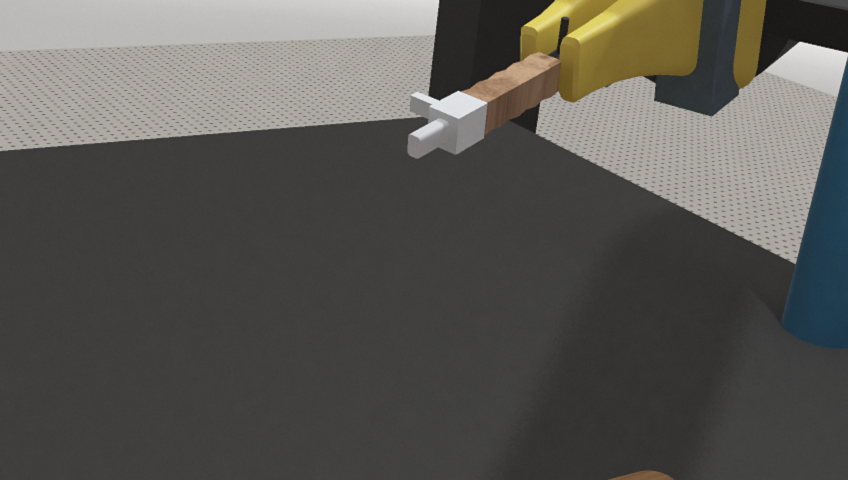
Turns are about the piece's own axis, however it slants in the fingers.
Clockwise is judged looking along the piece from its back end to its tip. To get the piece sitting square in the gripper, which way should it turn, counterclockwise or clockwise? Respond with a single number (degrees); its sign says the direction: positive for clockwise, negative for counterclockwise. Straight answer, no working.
5

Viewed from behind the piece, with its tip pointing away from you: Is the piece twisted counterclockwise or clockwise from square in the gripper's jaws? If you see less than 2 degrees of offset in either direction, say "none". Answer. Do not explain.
Counterclockwise

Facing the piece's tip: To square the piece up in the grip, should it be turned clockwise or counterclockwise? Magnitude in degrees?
Counterclockwise, 5 degrees
